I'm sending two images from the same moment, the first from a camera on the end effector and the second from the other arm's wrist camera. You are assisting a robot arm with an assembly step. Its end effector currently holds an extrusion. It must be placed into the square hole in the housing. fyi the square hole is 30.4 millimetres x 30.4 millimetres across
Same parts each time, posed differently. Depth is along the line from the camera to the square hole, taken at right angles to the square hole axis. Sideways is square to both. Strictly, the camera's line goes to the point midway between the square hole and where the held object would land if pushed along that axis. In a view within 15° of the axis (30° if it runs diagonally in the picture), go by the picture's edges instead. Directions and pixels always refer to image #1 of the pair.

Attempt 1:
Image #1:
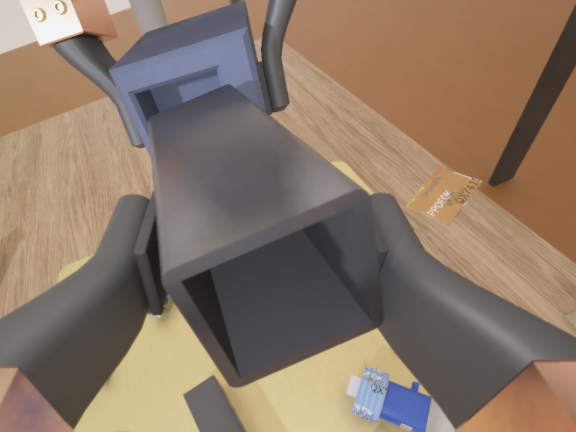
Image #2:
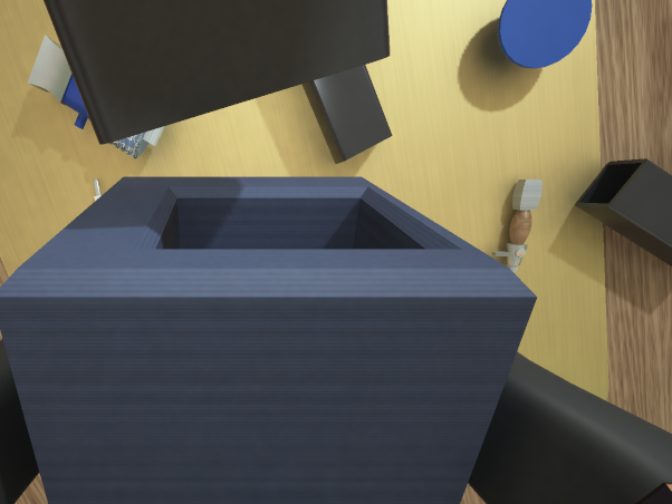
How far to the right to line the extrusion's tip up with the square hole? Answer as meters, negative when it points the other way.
-0.007
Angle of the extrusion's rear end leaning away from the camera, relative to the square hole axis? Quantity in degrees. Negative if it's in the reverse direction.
-11.0

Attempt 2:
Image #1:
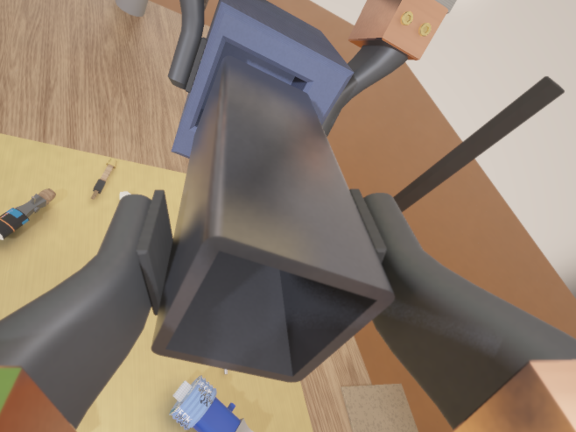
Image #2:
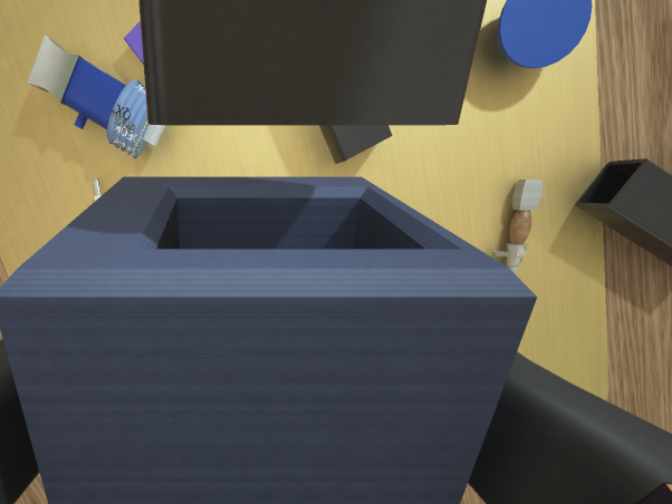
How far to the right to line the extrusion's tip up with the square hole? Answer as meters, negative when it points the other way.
0.000
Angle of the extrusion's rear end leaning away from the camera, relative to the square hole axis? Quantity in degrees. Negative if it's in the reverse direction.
-0.1
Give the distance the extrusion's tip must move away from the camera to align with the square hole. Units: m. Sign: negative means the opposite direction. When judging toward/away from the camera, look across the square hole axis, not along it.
0.000

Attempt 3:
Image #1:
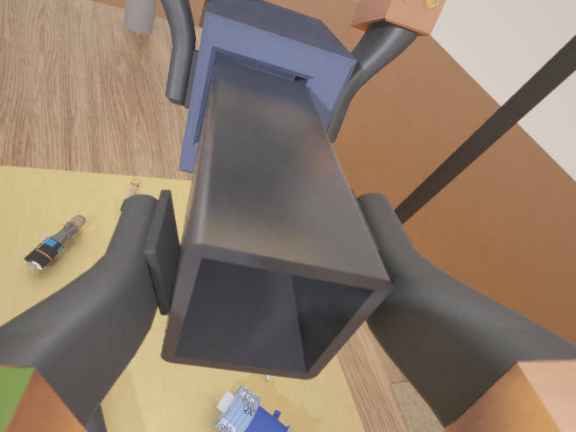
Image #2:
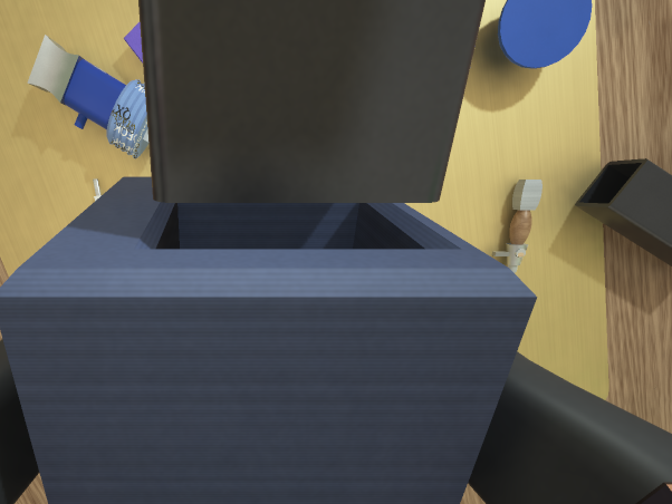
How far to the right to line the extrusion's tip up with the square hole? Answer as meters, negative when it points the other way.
0.000
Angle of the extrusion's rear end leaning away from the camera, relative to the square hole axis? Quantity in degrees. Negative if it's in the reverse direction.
0.0
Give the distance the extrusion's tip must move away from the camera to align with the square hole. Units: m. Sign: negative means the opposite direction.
0.000

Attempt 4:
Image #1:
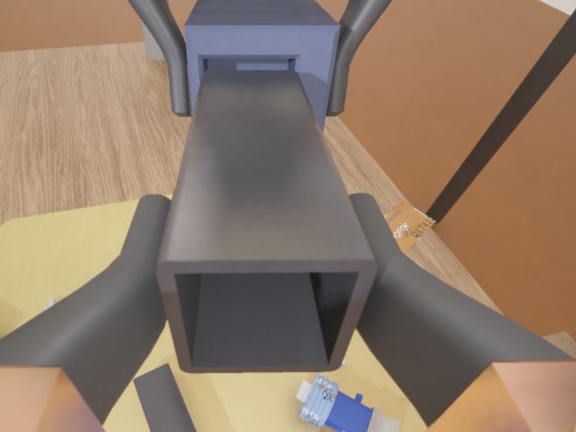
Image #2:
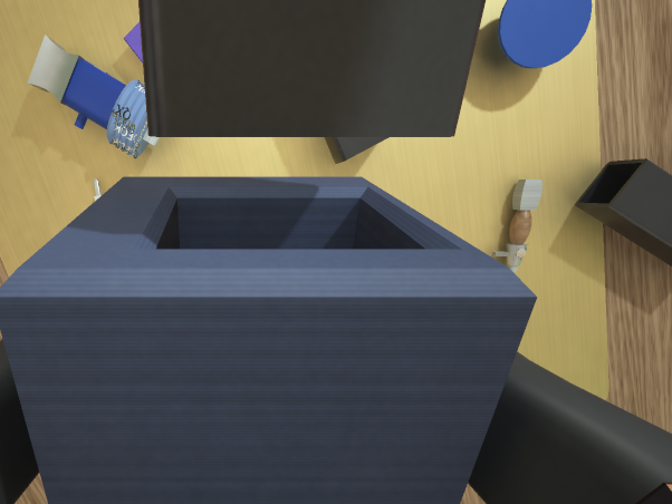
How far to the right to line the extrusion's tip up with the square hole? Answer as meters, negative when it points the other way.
0.000
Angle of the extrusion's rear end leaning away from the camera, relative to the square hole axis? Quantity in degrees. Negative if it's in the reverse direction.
0.0
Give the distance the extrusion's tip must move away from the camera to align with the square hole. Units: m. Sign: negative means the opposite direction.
0.000

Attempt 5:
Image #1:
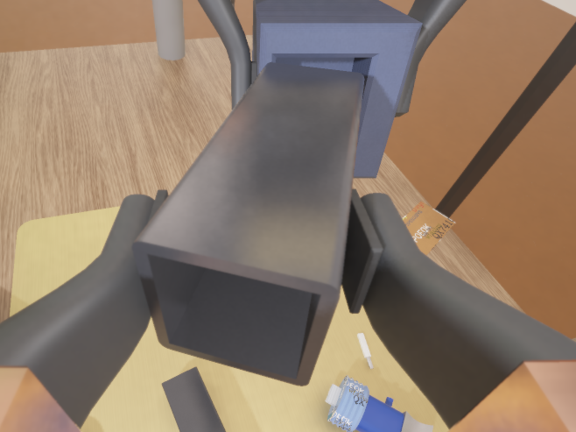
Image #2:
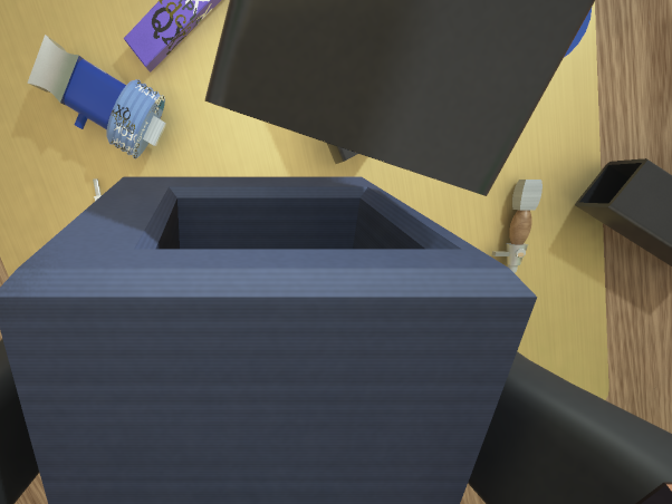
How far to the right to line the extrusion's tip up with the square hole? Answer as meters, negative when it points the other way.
0.004
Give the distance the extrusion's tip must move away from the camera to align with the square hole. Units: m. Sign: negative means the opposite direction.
0.003

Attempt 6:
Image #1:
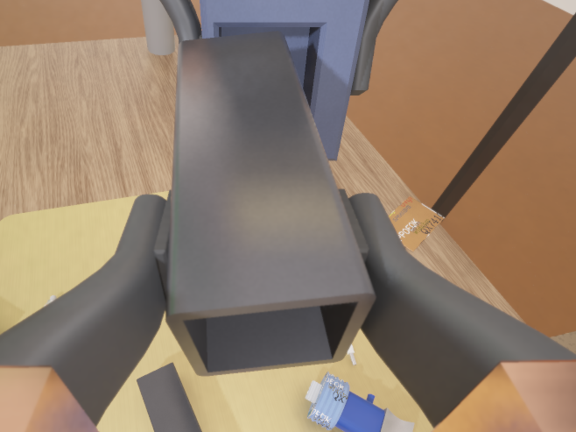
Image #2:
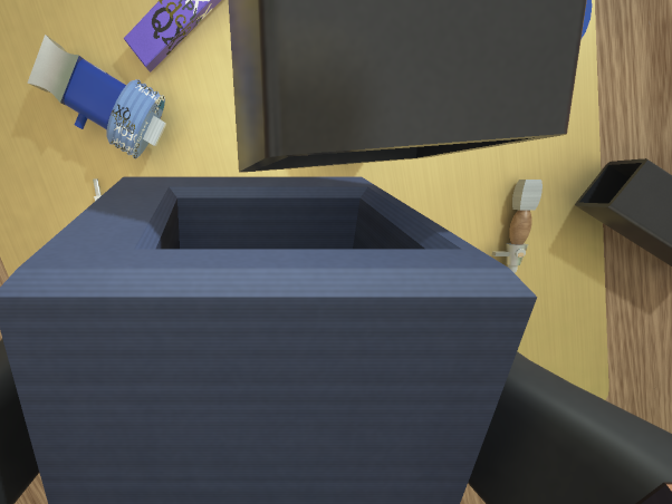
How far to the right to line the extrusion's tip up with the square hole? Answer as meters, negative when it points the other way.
0.010
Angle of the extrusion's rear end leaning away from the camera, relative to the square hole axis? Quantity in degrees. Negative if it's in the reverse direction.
11.6
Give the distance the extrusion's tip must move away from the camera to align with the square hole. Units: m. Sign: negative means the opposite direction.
0.002
